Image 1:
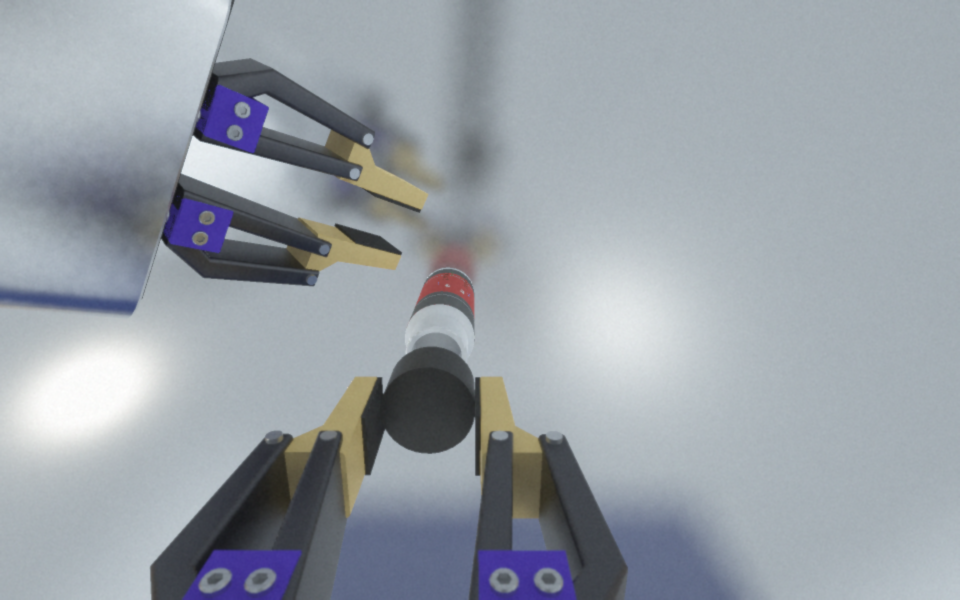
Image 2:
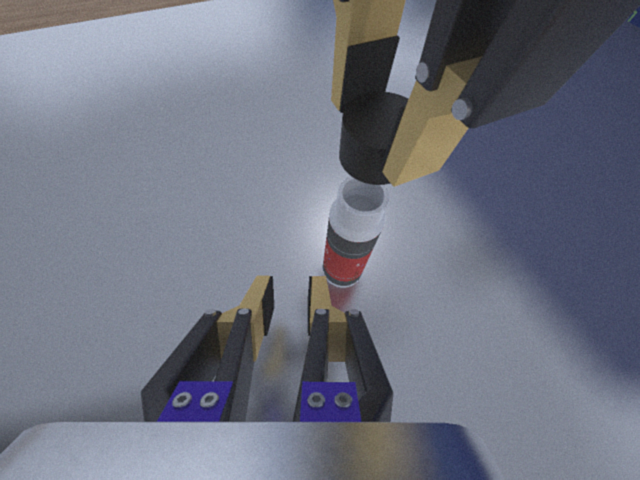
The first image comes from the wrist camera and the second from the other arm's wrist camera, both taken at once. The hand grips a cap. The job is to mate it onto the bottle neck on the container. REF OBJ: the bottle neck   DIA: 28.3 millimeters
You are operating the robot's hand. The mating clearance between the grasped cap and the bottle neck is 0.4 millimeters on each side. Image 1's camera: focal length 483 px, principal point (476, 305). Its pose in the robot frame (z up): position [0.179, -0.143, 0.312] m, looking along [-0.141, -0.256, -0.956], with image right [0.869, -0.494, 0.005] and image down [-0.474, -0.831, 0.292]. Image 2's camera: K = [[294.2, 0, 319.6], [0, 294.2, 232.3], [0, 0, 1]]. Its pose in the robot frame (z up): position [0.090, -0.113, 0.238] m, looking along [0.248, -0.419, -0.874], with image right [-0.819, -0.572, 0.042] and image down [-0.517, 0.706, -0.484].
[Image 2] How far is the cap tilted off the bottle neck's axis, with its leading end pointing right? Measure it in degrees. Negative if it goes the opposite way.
2
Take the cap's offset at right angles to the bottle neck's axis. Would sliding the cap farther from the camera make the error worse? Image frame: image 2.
Yes
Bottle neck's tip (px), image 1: (436, 356)
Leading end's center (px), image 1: (432, 386)
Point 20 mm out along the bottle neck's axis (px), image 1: (432, 375)
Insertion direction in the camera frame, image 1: [0.00, -0.29, 0.96]
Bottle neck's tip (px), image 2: (363, 193)
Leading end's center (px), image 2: (375, 156)
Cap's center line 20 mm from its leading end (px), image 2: (383, 122)
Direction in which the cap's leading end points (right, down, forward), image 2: [-0.01, 0.48, 0.88]
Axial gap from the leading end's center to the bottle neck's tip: 28 mm
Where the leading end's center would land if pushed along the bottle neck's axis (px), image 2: (364, 192)
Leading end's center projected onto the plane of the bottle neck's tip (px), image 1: (437, 358)
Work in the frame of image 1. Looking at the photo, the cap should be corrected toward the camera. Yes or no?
Yes
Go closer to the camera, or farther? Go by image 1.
Closer.
